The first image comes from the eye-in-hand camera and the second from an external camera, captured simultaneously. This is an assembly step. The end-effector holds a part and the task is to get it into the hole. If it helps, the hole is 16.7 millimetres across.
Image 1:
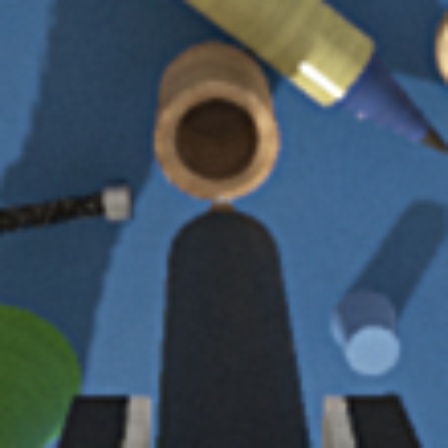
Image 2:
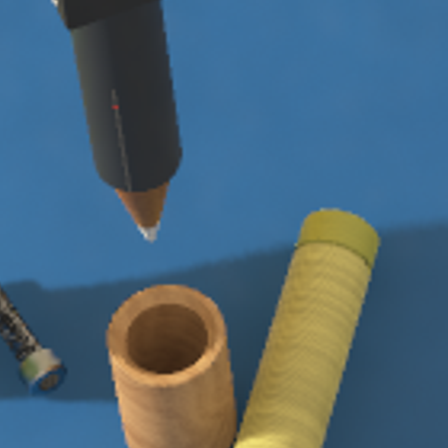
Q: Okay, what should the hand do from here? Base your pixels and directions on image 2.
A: It's lined up and straight, so guide it straight in.
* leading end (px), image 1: [220, 201]
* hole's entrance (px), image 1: [217, 142]
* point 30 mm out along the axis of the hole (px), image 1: [220, 193]
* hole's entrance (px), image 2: [166, 333]
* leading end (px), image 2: [150, 238]
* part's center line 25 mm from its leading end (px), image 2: [138, 161]
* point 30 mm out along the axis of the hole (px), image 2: [152, 250]
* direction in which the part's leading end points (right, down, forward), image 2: [0.07, 0.64, 0.77]
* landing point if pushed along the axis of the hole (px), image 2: [166, 333]
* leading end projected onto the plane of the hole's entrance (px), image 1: [217, 142]
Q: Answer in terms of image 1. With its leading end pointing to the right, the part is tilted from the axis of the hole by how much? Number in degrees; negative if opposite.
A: 0
